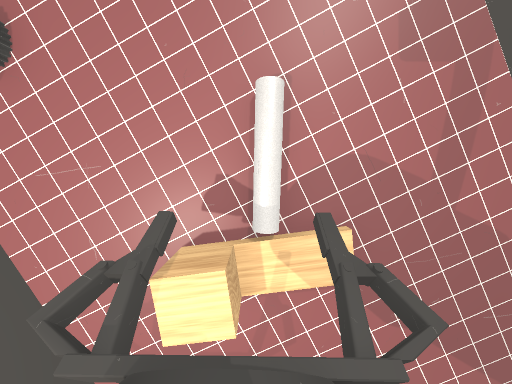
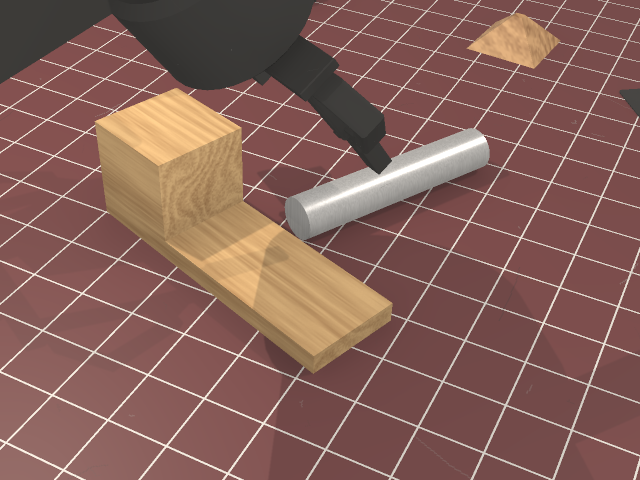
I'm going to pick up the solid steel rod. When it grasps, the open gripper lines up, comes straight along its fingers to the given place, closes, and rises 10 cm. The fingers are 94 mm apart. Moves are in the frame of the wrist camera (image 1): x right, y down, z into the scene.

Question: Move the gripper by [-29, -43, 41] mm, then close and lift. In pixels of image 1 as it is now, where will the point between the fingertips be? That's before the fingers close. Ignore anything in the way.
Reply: [215, 162]

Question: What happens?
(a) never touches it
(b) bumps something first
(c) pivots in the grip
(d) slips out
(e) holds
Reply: b
